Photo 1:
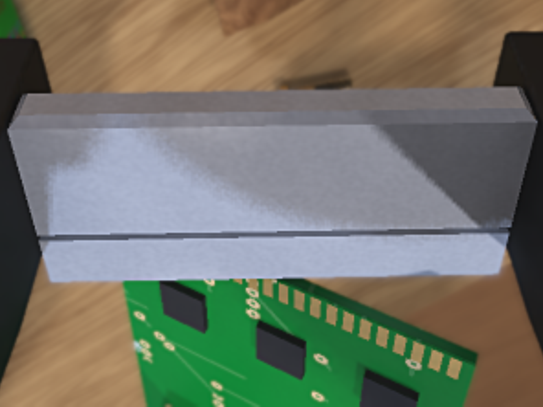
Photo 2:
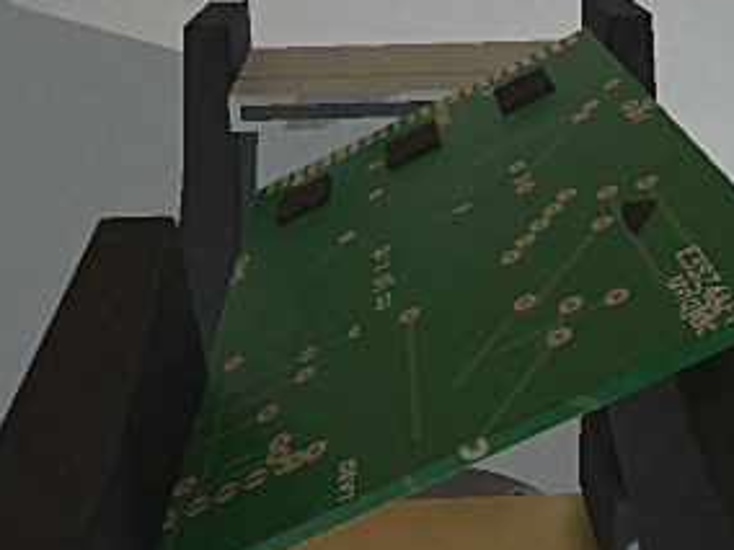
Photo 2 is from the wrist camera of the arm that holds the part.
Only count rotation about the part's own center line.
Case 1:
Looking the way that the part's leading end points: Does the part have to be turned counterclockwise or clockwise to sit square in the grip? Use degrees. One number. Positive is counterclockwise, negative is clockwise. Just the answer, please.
-26
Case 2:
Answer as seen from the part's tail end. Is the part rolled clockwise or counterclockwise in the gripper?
Counterclockwise
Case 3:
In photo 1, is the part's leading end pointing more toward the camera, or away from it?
Toward
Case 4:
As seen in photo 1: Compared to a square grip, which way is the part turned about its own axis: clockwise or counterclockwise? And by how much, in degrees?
26° clockwise
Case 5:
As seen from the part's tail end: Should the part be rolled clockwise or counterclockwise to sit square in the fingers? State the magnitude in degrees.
26° clockwise
